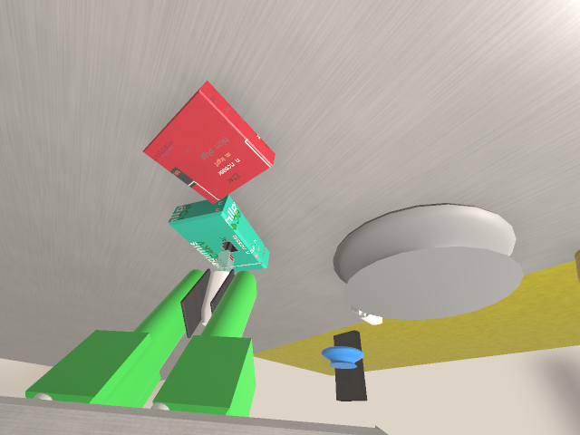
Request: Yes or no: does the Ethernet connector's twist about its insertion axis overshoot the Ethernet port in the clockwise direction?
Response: Yes

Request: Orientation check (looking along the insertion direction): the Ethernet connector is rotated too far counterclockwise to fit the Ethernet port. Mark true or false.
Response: False

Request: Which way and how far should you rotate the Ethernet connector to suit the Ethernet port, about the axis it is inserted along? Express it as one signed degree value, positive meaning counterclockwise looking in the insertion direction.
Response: +16°

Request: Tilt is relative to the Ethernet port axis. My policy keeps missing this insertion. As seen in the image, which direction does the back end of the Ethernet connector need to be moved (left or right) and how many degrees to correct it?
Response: Left, 4 degrees

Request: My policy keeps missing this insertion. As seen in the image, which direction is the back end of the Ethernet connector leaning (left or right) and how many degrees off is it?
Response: Right, 4 degrees
